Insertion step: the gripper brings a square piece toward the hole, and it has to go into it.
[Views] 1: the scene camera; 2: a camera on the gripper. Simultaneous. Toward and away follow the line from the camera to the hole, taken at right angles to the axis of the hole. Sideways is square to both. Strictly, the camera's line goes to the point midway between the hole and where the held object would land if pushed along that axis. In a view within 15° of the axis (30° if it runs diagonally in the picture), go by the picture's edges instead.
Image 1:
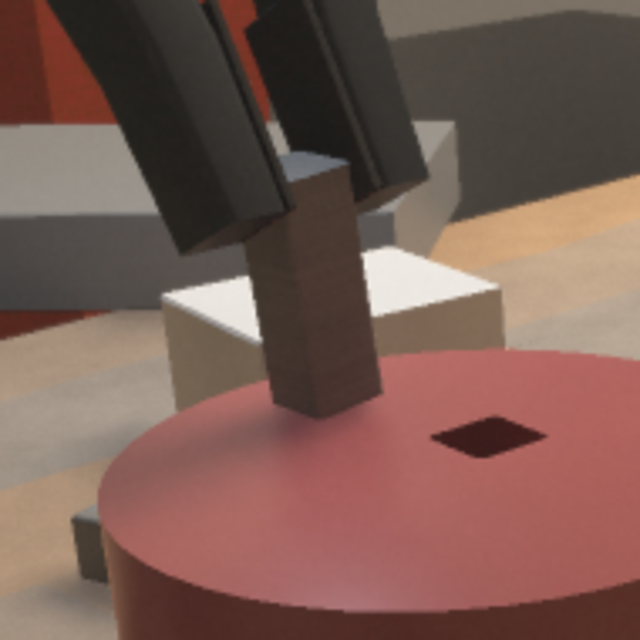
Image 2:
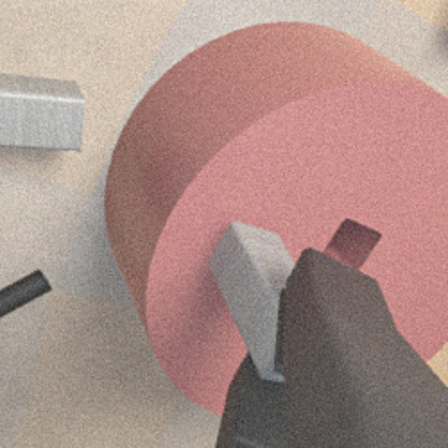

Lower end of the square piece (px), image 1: [328, 397]
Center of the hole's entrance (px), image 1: [488, 437]
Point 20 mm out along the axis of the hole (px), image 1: [479, 296]
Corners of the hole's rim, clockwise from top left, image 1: [425, 437], [495, 415], [551, 436], [480, 460]
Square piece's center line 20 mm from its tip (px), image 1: [305, 264]
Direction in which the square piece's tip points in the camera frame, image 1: [0.07, 0.88, 0.47]
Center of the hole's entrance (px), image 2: [350, 247]
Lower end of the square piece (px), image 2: [243, 250]
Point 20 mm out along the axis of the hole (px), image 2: [392, 295]
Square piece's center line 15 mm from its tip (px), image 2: [267, 294]
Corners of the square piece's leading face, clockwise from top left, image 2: [231, 219], [280, 234], [254, 278], [205, 266]
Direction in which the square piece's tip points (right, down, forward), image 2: [-0.37, -0.65, 0.66]
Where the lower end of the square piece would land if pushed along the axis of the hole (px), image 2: [240, 246]
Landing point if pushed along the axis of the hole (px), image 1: [329, 408]
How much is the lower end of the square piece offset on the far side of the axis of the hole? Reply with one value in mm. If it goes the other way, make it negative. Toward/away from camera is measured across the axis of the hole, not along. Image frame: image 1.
+16.2
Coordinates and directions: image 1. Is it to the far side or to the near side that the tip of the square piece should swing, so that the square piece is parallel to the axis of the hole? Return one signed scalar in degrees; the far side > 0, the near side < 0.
-3
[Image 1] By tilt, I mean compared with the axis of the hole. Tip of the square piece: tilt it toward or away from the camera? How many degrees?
Toward, 3°
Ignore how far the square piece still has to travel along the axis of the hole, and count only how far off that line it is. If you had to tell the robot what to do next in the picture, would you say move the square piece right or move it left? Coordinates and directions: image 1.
I'd say move it right.
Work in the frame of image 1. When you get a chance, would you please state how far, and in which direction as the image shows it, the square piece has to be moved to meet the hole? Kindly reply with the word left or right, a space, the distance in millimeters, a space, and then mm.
right 21.8 mm
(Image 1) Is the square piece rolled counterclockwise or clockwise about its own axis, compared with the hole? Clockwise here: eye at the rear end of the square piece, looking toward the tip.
Counterclockwise
